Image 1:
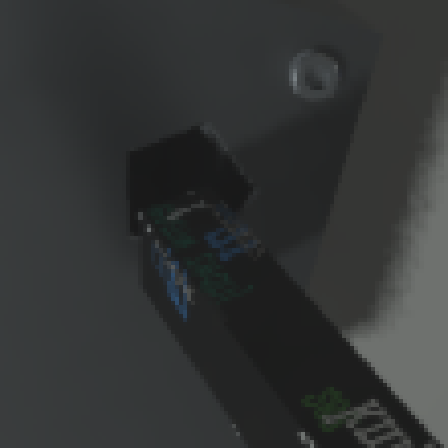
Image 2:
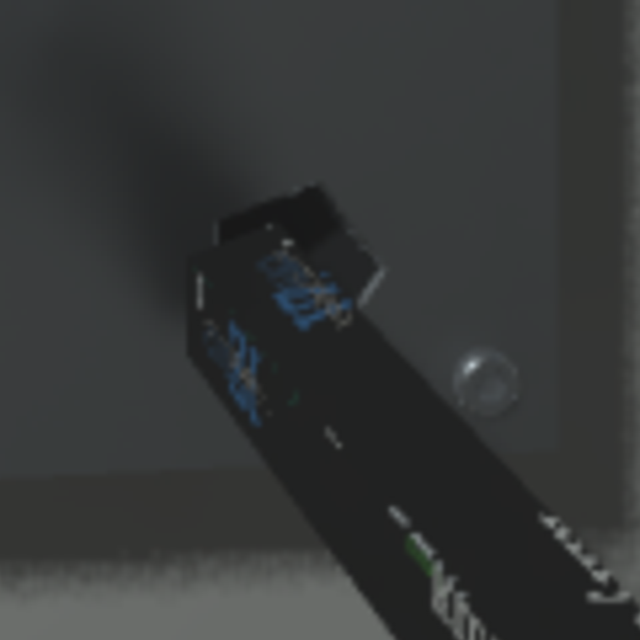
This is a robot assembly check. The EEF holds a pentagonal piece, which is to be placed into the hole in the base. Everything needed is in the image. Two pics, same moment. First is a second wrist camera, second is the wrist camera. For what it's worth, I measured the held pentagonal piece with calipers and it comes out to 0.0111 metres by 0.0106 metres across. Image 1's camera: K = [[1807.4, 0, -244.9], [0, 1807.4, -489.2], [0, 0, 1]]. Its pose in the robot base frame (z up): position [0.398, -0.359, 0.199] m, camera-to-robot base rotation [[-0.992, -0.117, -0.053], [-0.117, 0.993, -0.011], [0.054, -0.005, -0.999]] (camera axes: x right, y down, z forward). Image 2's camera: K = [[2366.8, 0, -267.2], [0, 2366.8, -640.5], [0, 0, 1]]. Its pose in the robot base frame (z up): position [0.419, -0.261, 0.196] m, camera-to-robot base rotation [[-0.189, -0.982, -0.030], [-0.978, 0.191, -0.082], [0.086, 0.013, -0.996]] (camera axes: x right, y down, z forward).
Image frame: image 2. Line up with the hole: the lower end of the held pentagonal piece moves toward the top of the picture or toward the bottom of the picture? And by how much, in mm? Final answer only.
Up, 1 mm
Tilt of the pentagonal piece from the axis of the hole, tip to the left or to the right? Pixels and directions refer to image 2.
Left
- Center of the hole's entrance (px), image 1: (186, 192)
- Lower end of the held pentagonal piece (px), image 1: (189, 245)
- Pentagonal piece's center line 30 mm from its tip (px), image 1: (304, 391)
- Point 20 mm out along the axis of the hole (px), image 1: (257, 282)
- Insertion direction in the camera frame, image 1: [-0.05, 0.00, 1.00]
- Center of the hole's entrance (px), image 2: (293, 273)
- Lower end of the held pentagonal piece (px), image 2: (250, 300)
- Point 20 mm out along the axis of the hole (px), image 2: (394, 399)
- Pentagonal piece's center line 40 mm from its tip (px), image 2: (497, 595)
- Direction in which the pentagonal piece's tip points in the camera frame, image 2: [-0.11, 0.00, 0.99]
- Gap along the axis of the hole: 2 mm
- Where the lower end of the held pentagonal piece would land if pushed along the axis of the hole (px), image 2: (239, 286)
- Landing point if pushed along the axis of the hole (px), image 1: (182, 235)
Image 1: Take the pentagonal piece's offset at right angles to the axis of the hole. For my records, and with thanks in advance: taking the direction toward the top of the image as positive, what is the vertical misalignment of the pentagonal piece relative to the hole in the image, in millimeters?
-4 mm
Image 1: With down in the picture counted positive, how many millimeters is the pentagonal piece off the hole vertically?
4 mm
